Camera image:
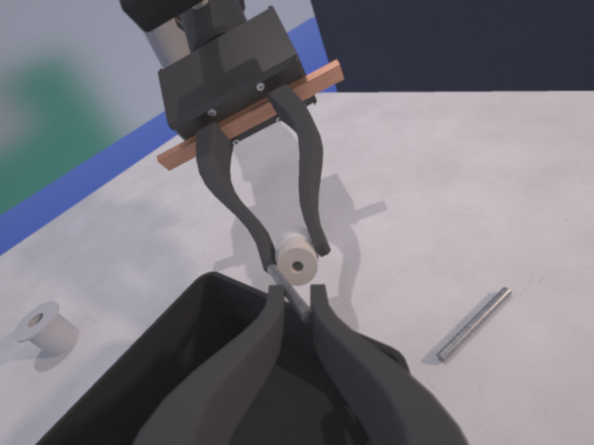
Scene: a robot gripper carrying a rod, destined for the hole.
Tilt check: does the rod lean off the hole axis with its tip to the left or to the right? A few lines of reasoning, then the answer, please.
Tip at (272, 269)
50 mm back along its center line: (308, 316)
If it were straight, that would be at (263, 324)
The difference has a component of 43.8 px to the right
At about 2.97 px/mm, that's 43.8 / 2.97 = 14.7 mm
Its back end leans asin(14.7 / 50) = 17° that way, so its tip points to the left
Final answer: Left

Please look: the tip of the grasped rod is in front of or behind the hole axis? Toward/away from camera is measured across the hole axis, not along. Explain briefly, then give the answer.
Tip at (272, 269), hole at (297, 267)
Gap along the axis ≈ 2.1 mm
Pushed straight in, it lands at (272, 267)
Its miss has a component of 2.0 px away from the viewer
Scale that way ≈ 1.99 px/mm
Offset = 2.0 / 1.99 = 1.0 mm
Final answer: Behind

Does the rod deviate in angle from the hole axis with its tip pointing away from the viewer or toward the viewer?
Away

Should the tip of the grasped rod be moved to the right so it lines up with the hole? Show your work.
Tip at (272, 269), hole at (297, 267)
Gap along the axis ≈ 2.1 mm
Pushed straight in, it lands at (272, 267)
Its miss has a component of 24.7 px to the left
Scale that way ≈ 2.13 px/mm
Offset = 24.7 / 2.13 = 11.6 mm
Final answer: Yes

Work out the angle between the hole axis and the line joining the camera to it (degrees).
21
